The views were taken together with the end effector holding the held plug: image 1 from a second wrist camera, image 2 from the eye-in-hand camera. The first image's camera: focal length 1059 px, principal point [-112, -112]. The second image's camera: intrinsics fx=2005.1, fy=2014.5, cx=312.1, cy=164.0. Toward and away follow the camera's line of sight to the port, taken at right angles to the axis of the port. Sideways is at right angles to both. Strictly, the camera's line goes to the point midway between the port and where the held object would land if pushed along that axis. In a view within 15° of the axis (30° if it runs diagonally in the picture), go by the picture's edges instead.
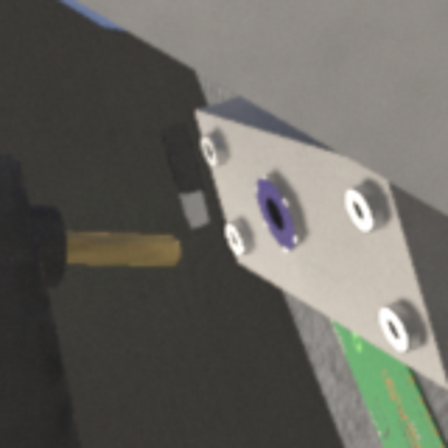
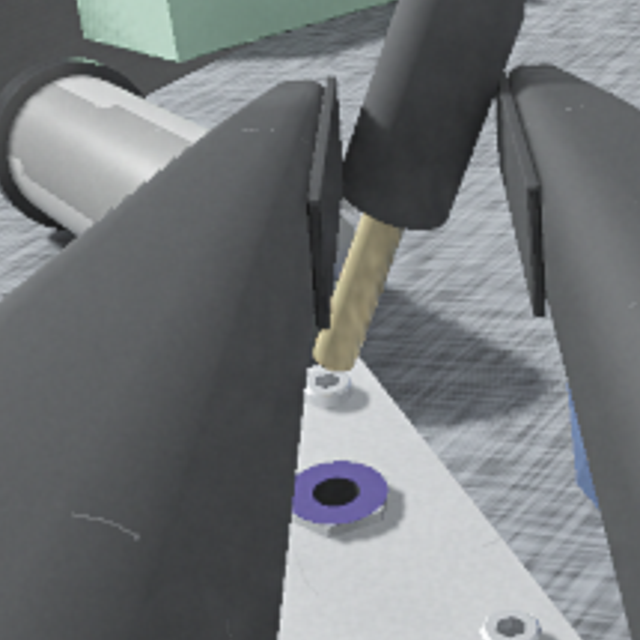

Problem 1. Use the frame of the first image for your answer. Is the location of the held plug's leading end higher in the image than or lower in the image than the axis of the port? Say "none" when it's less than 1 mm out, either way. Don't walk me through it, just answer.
none
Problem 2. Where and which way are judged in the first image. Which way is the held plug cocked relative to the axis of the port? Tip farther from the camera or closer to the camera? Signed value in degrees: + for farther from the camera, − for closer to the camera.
14
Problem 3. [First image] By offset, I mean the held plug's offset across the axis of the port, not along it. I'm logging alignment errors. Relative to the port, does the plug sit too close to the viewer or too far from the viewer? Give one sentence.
It sits too close to the viewer.
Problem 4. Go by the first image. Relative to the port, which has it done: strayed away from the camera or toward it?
toward
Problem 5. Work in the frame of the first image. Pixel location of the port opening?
[275, 213]
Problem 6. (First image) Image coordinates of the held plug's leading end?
[175, 251]
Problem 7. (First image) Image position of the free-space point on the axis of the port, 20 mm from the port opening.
[142, 255]
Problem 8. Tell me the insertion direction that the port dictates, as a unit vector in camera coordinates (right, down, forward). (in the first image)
[0.96, -0.25, 0.12]
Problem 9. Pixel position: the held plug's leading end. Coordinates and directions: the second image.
[332, 363]
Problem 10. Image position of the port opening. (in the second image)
[336, 492]
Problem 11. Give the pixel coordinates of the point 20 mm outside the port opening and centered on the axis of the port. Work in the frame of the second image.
[319, 315]
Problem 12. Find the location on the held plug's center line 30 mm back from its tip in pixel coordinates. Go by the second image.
[435, 79]
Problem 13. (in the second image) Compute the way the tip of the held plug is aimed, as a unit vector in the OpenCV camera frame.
[-0.29, 0.85, 0.43]
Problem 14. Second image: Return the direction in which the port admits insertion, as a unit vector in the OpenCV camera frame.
[0.08, 0.89, 0.46]
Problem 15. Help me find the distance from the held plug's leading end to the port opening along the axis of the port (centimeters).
1.60 cm
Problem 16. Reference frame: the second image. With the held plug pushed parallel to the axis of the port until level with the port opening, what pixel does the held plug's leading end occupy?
[345, 505]
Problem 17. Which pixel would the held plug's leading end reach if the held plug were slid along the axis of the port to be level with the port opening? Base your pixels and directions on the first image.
[282, 217]
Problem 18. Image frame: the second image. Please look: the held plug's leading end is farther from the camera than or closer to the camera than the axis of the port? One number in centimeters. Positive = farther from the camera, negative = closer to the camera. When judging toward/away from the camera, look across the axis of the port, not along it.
-0.22
